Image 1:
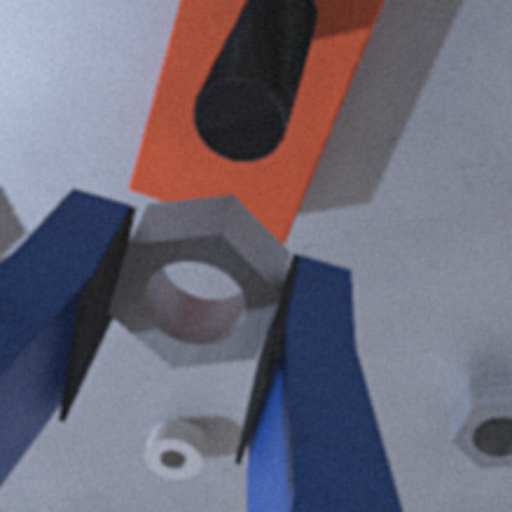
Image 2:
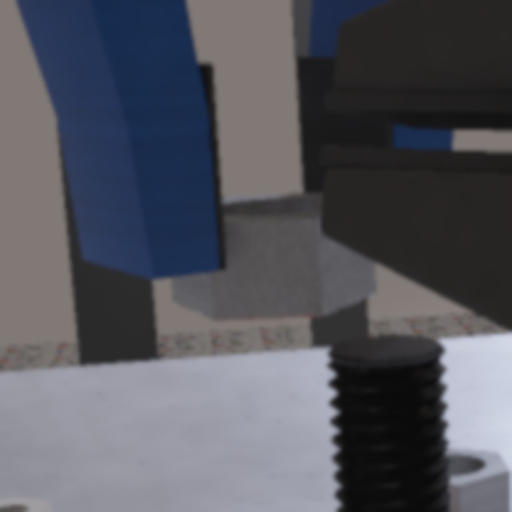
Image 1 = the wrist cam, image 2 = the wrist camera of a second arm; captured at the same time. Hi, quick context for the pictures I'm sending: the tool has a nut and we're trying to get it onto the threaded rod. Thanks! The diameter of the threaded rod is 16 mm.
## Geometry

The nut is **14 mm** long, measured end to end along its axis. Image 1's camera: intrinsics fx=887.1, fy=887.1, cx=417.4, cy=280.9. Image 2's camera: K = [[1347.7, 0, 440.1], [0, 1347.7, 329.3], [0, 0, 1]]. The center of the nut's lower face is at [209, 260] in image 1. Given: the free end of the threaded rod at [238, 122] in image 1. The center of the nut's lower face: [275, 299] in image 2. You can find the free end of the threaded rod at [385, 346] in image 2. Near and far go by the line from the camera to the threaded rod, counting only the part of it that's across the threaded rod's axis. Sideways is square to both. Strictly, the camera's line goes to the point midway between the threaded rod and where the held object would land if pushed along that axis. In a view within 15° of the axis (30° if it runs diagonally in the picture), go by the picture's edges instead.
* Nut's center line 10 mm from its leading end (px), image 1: [198, 292]
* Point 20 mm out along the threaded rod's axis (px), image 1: [216, 180]
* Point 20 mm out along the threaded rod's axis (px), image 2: [378, 194]
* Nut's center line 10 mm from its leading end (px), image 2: [270, 231]
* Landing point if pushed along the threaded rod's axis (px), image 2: [276, 319]
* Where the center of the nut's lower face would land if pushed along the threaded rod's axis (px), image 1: [212, 251]
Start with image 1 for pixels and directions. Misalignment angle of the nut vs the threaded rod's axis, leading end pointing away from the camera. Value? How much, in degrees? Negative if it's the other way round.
2
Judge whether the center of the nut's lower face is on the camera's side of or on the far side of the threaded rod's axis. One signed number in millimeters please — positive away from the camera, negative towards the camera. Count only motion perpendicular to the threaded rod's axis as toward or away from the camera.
26.4
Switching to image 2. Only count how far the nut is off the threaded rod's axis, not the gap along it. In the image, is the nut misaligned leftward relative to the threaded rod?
Yes
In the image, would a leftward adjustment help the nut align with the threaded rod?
No
